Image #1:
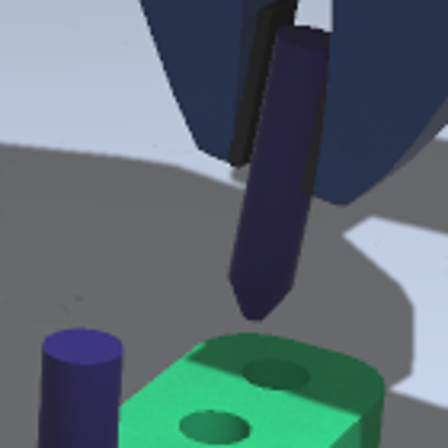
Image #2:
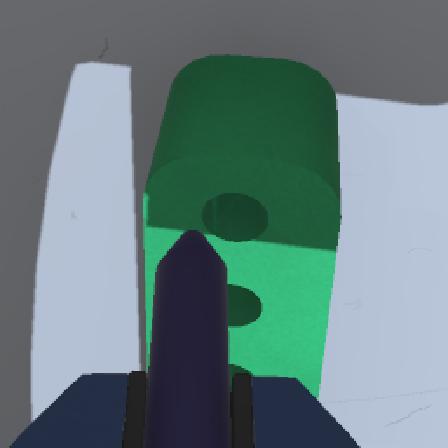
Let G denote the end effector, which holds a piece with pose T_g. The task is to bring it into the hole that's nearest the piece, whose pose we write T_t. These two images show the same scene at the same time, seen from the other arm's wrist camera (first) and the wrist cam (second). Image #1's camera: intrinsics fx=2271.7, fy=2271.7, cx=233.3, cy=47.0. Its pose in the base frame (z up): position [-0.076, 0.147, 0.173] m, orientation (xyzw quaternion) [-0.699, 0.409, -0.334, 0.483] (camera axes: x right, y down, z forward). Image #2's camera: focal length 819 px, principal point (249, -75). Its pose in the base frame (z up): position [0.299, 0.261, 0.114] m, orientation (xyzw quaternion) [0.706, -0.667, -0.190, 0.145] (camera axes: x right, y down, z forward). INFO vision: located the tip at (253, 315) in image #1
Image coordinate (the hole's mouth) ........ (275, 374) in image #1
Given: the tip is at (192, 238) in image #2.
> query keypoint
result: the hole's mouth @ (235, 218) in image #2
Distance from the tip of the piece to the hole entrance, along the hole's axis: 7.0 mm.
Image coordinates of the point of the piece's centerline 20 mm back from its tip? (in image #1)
(278, 194)

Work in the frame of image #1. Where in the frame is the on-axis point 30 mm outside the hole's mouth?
(292, 185)

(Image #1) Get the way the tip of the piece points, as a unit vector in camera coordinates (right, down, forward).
[-0.18, 0.92, 0.34]

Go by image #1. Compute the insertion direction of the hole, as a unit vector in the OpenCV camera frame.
[-0.07, 0.95, 0.31]

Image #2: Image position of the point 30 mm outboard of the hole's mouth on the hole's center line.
(212, 412)

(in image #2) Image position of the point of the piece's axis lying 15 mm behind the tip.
(190, 332)

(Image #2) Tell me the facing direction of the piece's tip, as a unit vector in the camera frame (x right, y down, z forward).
[-0.04, -0.45, 0.89]

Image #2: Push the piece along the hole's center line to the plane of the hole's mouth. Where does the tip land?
(198, 202)

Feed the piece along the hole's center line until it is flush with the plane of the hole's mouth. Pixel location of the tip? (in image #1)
(249, 358)

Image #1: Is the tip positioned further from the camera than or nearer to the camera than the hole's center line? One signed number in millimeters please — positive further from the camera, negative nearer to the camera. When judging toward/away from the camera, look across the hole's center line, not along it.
4.7

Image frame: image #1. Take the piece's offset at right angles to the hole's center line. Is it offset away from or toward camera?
Away

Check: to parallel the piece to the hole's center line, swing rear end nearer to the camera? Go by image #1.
No

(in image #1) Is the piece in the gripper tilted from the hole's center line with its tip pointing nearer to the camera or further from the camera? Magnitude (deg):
2° further

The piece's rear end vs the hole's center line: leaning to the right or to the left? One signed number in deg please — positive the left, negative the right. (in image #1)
-6

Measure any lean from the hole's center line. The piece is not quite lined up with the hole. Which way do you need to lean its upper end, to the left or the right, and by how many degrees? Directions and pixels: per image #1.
To the left, 6°

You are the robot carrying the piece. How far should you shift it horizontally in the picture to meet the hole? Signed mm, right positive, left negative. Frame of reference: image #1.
+4.0 mm

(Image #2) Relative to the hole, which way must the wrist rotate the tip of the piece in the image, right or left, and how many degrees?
Right, 6 degrees

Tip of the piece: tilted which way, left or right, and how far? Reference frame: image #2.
6° to the left
